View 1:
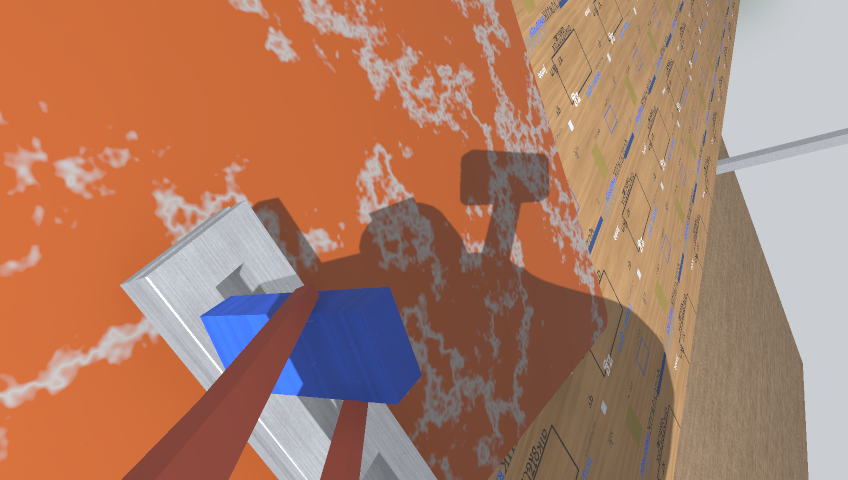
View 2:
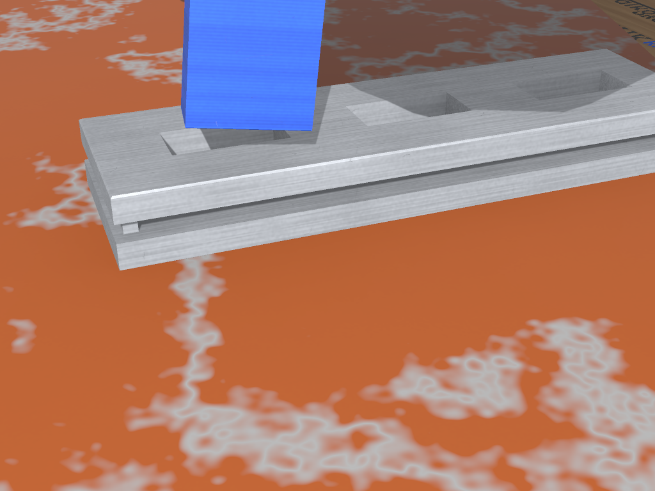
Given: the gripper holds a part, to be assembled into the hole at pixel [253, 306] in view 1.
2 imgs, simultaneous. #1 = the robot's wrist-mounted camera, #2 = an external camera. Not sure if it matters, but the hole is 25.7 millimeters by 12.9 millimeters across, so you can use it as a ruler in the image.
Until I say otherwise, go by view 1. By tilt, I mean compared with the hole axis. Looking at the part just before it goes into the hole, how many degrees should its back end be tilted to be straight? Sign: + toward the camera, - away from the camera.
+3°
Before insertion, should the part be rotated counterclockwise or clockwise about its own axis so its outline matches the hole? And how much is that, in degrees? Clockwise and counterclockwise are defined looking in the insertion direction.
9° counterclockwise
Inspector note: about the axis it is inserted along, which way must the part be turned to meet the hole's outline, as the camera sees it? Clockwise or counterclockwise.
counterclockwise
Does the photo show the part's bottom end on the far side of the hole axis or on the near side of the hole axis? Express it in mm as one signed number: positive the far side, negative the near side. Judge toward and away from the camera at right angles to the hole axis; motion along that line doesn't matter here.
-15.7
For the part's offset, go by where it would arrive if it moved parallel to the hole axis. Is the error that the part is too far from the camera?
No
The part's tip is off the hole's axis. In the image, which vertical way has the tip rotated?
Up
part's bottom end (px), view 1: (232, 342)
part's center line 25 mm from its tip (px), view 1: (293, 343)
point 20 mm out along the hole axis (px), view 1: (293, 298)
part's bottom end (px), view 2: (245, 119)
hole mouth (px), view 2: (224, 135)
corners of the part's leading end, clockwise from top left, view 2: (180, 107), (301, 111), (312, 131), (185, 128)
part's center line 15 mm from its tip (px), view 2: (250, 43)
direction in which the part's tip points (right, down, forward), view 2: [-0.10, 0.89, 0.45]
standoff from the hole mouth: 10.5 mm
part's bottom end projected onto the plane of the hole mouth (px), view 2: (248, 169)
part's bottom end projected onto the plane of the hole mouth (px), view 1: (212, 345)
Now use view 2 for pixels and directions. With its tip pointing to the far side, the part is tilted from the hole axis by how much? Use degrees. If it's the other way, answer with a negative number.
-2
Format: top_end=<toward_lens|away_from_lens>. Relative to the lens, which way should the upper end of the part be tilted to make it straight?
top_end=toward_lens
